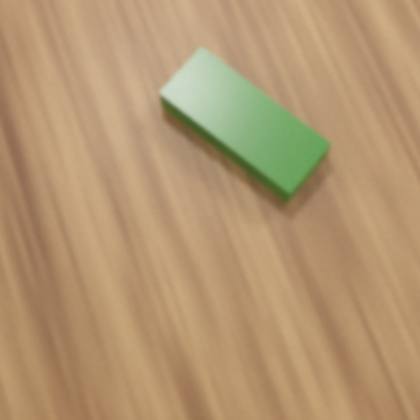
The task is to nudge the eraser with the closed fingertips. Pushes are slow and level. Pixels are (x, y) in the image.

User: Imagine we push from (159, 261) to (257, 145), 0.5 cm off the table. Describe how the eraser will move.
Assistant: It slides, and turns counterclockwise by about 25° (seen from above).
